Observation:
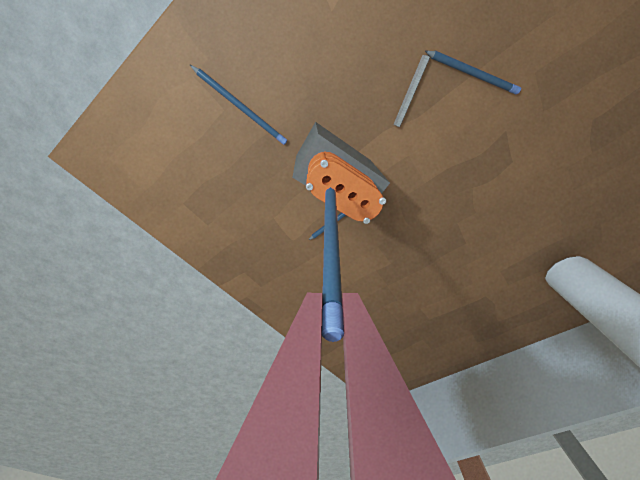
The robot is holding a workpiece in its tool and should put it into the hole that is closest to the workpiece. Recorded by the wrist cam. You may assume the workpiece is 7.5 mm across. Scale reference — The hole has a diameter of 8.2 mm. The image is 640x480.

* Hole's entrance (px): [326, 180]
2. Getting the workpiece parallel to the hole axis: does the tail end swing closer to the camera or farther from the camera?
Closer
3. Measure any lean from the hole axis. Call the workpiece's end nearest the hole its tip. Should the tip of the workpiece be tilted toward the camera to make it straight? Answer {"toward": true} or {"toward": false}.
{"toward": false}
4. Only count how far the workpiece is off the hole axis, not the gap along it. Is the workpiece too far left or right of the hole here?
right
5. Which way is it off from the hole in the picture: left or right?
Right
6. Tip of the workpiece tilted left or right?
Right
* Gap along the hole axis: 24 mm
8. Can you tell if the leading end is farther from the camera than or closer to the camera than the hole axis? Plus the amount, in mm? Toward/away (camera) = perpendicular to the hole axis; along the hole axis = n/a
3 mm closer
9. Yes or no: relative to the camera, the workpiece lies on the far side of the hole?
No
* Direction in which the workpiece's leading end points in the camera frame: [0.03, -0.57, 0.82]
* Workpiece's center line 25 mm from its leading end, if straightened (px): [333, 200]
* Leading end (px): [330, 187]
